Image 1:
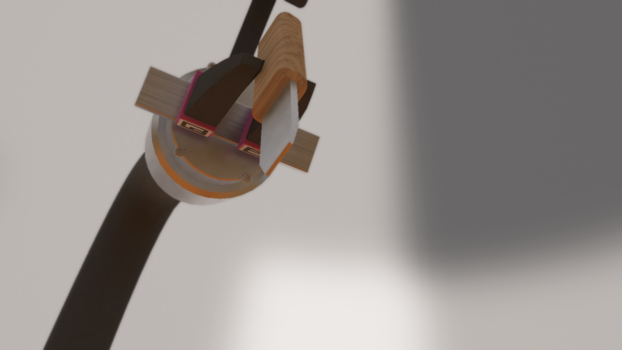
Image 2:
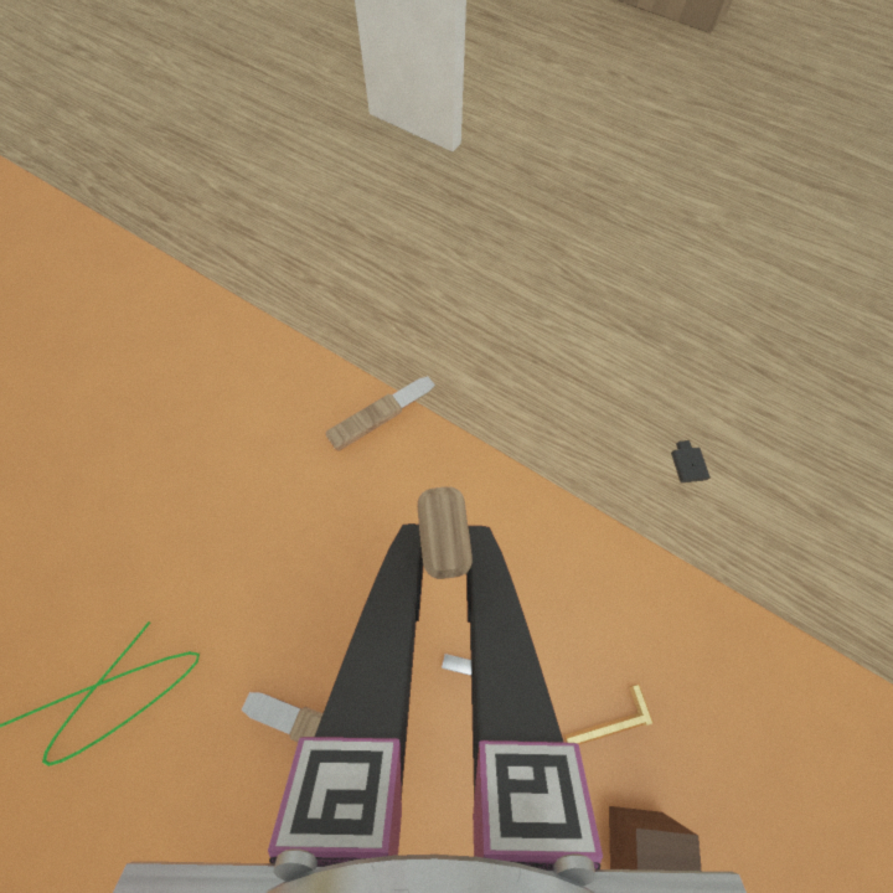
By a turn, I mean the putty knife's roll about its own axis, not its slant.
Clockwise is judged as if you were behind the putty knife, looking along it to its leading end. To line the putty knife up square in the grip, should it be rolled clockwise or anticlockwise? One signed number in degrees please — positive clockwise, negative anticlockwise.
9
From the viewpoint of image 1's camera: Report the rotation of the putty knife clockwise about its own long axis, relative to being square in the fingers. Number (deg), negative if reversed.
9
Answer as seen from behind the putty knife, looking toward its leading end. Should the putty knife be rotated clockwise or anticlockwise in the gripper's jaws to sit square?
Clockwise
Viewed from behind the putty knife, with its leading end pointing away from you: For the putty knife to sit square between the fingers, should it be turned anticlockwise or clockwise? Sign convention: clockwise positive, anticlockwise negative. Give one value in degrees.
9
